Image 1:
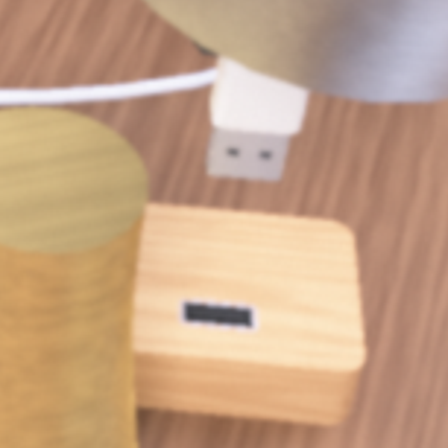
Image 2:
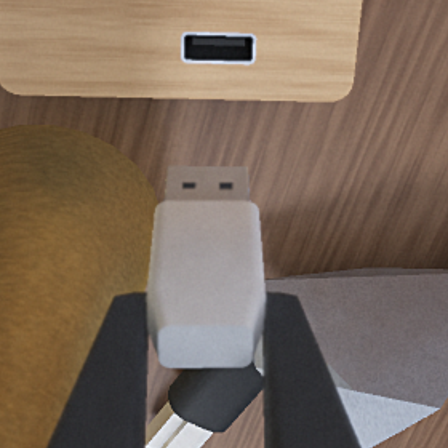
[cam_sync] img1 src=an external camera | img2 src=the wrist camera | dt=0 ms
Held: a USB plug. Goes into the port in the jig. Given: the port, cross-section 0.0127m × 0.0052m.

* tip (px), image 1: [243, 169]
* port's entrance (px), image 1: [218, 314]
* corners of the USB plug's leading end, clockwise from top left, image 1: [206, 157], [278, 163], [280, 182], [207, 175]
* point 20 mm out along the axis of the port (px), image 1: [235, 236]
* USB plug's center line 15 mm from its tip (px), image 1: [257, 101]
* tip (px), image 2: [207, 178]
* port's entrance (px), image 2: [218, 48]
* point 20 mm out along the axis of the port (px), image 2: [219, 98]
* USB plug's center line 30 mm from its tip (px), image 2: [206, 308]
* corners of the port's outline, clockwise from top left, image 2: [184, 34], [253, 36], [252, 61], [183, 60]
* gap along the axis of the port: 39 mm
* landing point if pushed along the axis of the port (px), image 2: [208, 65]
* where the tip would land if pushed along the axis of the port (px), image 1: [208, 328]
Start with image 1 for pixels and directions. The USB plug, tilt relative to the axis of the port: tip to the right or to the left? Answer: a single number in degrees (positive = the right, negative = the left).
0.1
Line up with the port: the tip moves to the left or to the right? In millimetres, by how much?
right, 1 mm
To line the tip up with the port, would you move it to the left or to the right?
right
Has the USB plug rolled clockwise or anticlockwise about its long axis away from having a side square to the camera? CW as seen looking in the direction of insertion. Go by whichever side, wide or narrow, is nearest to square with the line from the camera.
anticlockwise
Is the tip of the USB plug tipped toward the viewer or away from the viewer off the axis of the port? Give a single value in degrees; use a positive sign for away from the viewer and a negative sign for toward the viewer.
-0.5
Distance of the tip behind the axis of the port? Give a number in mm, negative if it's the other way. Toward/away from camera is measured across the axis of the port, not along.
-4
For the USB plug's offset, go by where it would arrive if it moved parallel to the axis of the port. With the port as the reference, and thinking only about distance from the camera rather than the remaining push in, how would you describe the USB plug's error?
Closer to the camera than the target
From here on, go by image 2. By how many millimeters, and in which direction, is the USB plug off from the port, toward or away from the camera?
4 mm away from the camera
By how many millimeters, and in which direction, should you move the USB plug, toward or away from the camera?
4 mm toward the camera
